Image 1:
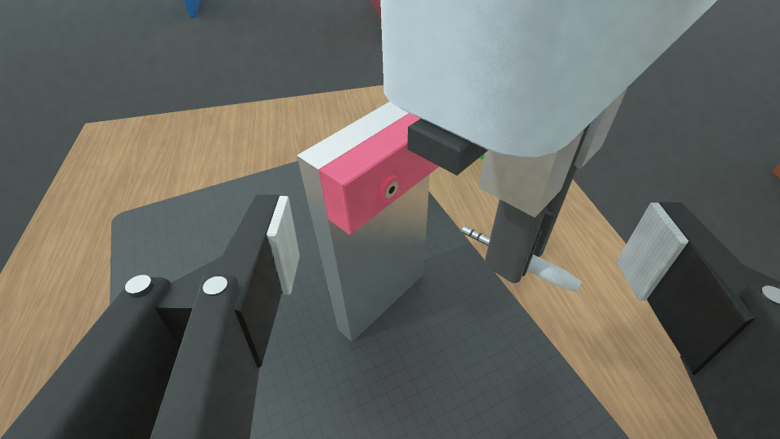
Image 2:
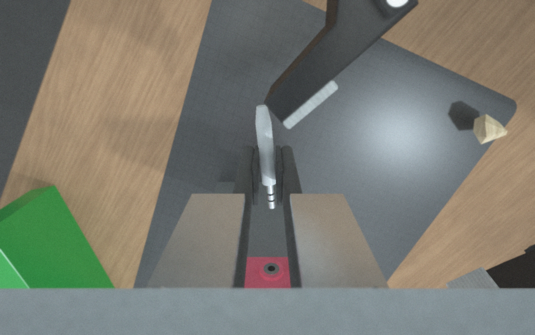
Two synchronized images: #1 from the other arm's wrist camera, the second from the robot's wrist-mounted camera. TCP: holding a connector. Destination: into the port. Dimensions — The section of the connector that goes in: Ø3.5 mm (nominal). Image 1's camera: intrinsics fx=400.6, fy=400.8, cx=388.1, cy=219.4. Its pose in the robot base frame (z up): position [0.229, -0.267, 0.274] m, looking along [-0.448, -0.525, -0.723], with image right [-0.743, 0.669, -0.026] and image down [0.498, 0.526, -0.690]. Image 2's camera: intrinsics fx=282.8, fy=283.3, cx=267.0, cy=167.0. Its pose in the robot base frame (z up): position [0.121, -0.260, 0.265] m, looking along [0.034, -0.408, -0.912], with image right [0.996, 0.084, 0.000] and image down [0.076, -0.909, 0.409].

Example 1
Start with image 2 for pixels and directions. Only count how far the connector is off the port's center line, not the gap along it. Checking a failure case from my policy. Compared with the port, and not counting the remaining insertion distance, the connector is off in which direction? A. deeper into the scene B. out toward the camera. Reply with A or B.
B
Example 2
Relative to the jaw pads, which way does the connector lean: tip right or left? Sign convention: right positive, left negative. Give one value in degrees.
+5.4
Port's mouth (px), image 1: (391, 189)
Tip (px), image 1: (462, 228)
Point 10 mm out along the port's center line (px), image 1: (407, 199)
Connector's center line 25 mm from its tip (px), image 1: (516, 255)
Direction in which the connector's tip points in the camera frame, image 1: [-0.79, -0.43, 0.44]
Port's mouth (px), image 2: (271, 268)
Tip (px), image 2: (272, 207)
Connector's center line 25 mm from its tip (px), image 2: (267, 161)
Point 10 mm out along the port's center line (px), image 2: (271, 254)
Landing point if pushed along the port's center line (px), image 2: (271, 272)
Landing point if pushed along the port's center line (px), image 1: (391, 185)
